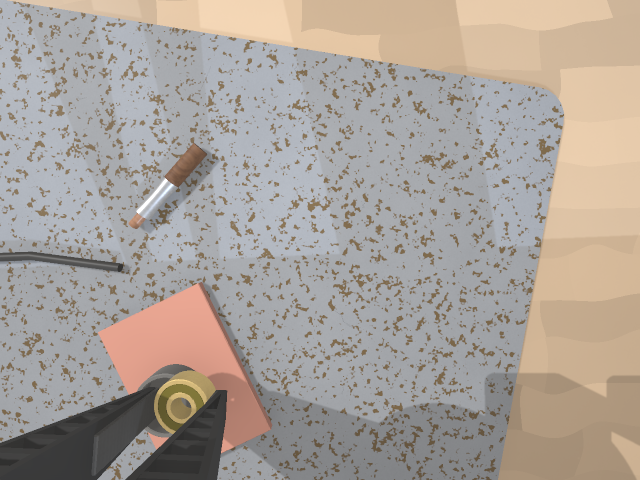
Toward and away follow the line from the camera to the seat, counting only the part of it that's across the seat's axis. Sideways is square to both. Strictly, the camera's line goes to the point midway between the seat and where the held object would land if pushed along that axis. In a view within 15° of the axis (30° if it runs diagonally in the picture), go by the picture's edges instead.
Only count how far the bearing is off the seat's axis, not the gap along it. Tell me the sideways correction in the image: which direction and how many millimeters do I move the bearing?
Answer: Left, 5.9 mm
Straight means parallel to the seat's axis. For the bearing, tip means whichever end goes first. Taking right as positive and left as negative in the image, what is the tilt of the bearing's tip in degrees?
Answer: 3°
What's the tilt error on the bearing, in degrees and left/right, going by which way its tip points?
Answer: 3° right
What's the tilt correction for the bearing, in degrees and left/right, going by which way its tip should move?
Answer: 3° left
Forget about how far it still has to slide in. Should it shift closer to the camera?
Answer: No
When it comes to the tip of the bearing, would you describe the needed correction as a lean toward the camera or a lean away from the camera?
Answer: Away
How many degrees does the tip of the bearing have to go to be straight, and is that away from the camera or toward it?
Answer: 4°, away from the camera
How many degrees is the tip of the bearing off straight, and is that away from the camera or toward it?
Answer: 4°, toward the camera
